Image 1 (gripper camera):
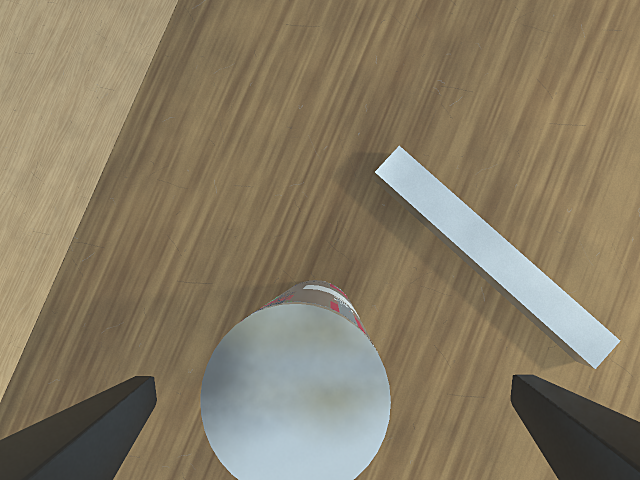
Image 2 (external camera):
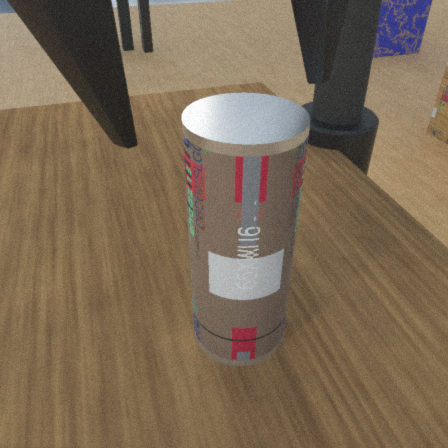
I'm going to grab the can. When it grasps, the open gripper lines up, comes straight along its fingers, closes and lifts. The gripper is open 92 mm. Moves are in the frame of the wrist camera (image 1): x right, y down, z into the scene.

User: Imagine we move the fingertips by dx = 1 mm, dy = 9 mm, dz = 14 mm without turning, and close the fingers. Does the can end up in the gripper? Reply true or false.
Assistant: true

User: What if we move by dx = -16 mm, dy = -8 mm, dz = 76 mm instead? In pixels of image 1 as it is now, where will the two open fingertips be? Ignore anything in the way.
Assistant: (196, 304) and (390, 302)

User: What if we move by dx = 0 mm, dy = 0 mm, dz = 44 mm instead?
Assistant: (208, 341) and (449, 339)

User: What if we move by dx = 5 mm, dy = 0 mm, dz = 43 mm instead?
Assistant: (220, 341) and (462, 340)

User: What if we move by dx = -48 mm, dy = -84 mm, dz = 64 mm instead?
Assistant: (113, 138) and (321, 134)

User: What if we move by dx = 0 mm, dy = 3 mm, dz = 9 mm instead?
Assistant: (169, 385) and (494, 384)

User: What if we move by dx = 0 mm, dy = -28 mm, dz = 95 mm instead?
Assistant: (238, 261) and (413, 258)

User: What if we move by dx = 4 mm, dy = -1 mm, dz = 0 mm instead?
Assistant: (172, 385) and (528, 384)
